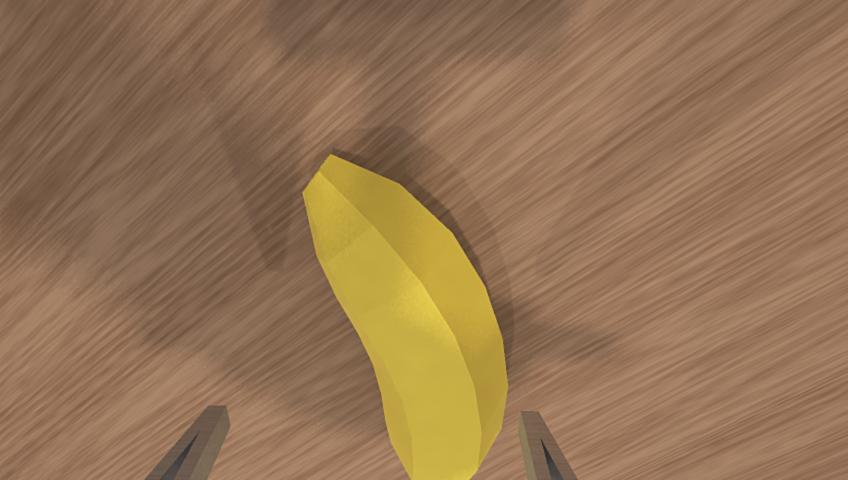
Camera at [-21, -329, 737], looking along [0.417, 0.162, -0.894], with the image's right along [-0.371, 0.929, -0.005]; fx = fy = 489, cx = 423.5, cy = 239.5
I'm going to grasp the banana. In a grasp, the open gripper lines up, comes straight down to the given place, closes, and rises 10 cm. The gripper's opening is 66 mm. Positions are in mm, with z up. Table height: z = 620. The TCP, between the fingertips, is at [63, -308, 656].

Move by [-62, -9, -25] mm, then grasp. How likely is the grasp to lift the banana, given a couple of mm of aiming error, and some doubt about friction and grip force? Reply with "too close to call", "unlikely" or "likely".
unlikely
